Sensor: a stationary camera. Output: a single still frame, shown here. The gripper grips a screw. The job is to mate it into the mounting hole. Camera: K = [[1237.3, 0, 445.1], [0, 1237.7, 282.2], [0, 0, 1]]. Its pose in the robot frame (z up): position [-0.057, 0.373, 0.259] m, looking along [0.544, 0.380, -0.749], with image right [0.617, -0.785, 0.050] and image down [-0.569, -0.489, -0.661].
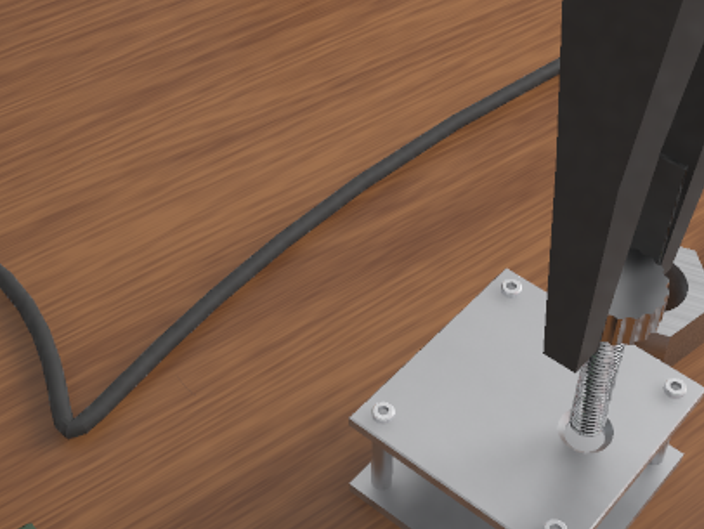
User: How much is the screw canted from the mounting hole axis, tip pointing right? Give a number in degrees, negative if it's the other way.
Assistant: -0.1
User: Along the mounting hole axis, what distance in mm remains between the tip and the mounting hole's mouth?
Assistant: 3 mm
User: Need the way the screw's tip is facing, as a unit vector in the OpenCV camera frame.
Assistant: [-0.05, 0.66, 0.75]
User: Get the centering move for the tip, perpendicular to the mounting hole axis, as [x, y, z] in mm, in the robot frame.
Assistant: [0.5, 0.1, 0.0]
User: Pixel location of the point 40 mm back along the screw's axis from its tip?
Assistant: (614, 306)
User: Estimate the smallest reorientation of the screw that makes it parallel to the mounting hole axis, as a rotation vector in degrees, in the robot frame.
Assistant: [0, 0, 0]
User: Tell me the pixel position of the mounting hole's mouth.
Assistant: (585, 429)
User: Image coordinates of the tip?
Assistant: (586, 423)
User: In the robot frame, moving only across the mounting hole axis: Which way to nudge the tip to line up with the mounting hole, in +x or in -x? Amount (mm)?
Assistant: +x, 1 mm
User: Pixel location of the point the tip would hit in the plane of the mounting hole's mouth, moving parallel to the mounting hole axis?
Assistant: (584, 431)
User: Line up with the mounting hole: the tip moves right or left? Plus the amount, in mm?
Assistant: 0 mm
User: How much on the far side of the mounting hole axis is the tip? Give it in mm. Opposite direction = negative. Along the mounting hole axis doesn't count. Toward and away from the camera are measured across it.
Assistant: -1
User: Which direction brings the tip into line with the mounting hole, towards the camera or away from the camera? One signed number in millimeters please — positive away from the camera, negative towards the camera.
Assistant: +1
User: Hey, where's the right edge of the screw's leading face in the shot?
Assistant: (603, 427)
